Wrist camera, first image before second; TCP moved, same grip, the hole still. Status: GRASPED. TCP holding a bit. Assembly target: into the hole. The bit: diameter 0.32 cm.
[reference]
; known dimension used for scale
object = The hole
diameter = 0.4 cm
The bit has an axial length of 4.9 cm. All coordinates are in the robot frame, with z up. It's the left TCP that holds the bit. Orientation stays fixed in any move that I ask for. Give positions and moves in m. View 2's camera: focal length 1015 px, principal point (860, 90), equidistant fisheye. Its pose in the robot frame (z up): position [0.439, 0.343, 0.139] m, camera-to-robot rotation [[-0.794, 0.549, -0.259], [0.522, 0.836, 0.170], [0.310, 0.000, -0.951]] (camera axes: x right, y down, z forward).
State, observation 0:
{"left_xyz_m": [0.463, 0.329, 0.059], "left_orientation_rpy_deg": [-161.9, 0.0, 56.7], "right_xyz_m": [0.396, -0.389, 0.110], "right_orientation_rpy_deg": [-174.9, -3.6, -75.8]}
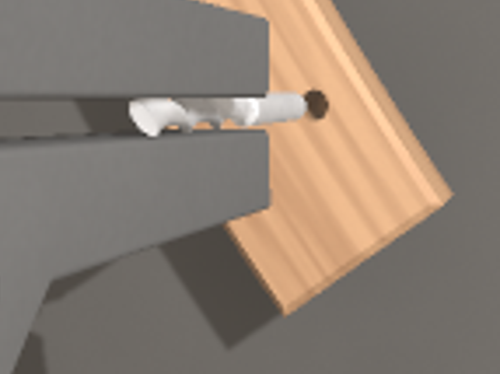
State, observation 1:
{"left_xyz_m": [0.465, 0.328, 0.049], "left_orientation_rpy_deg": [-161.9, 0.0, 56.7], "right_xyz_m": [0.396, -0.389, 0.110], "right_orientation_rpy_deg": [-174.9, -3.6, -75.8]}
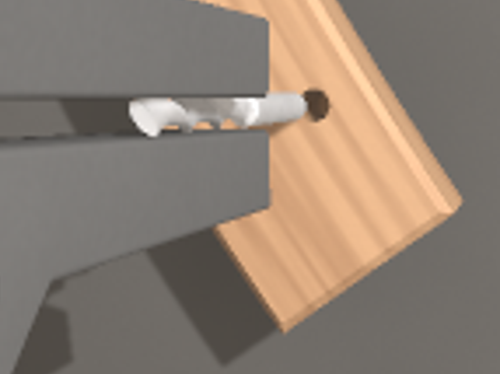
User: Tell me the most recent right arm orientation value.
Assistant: [-174.9, -3.6, -75.8]
